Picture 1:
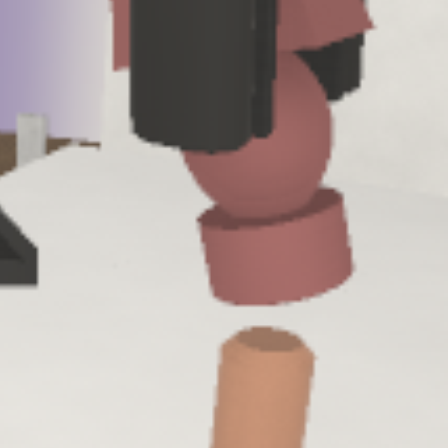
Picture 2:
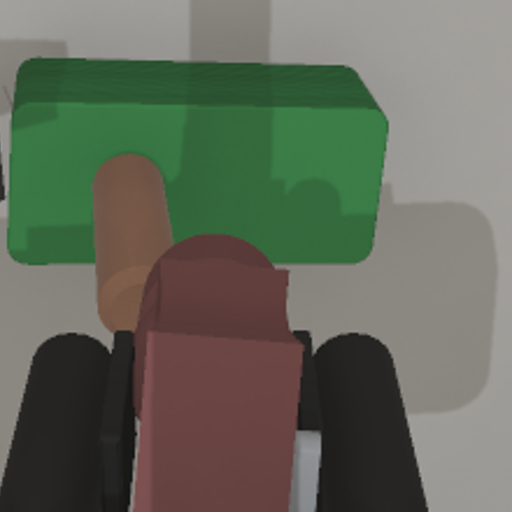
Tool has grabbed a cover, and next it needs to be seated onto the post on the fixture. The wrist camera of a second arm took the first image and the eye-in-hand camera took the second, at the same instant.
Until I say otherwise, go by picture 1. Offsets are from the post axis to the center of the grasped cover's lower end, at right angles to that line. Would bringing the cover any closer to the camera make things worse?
No
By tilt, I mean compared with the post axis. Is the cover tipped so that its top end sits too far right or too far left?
left
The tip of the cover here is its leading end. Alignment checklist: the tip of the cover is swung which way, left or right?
right
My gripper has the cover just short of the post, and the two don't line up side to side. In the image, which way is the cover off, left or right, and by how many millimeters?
Right, 1.0 mm
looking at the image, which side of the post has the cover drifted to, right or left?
right
